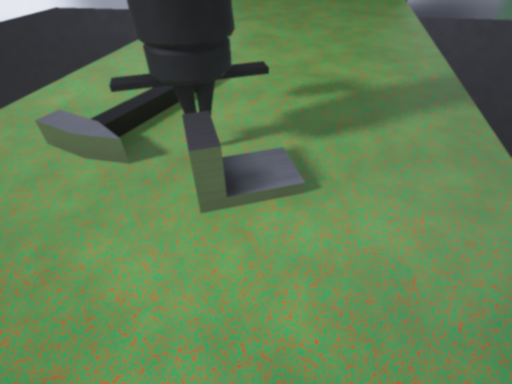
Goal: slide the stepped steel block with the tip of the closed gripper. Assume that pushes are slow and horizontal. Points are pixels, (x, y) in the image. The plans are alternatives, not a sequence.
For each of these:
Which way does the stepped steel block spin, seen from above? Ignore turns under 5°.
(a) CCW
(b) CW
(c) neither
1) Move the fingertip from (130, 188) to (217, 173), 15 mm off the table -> c
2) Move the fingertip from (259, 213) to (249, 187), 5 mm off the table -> a
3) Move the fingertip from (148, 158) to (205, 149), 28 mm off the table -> b
